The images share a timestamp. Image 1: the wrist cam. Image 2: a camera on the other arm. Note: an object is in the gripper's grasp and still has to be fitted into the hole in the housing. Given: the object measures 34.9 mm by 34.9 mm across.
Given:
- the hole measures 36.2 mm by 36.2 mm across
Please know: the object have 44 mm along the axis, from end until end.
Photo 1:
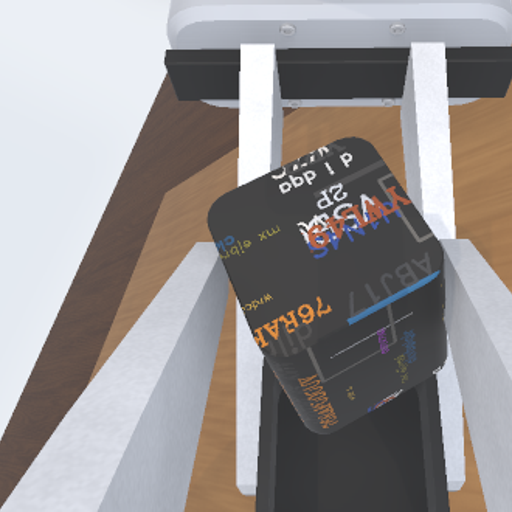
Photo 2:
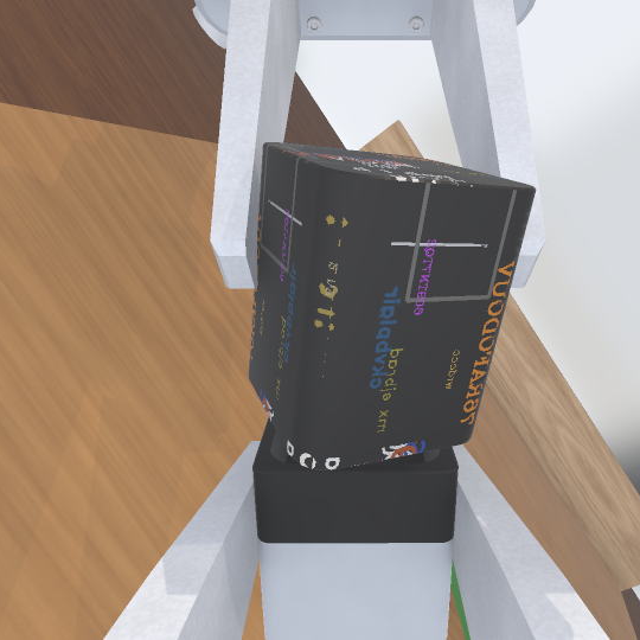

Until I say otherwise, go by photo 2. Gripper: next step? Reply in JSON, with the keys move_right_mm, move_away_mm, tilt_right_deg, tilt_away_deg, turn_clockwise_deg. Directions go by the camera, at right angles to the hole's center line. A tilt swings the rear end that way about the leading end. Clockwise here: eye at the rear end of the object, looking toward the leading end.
{"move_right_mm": 0.0, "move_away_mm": 19.9, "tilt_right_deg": -8, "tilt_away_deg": 5, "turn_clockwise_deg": 26}

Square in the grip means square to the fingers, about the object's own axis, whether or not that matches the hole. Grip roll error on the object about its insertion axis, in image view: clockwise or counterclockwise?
counterclockwise

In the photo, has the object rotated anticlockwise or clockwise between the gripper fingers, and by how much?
It has rotated 25° anticlockwise between the fingers.
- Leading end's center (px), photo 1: (349, 331)
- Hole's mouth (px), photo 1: (351, 441)
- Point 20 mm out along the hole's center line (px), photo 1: (352, 422)
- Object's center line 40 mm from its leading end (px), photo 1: (323, 245)
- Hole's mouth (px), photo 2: (355, 420)
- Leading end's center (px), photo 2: (355, 402)
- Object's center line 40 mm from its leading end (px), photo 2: (388, 189)
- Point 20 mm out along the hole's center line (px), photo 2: (355, 340)
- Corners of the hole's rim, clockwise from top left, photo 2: (288, 387), (422, 387), (444, 463), (266, 464)
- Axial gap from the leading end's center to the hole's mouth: 15 mm
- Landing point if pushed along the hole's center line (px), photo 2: (355, 469)
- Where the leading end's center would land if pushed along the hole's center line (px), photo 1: (348, 350)

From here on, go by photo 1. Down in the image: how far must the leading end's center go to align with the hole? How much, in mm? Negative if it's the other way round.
20

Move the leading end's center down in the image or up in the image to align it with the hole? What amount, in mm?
Down, 20 mm
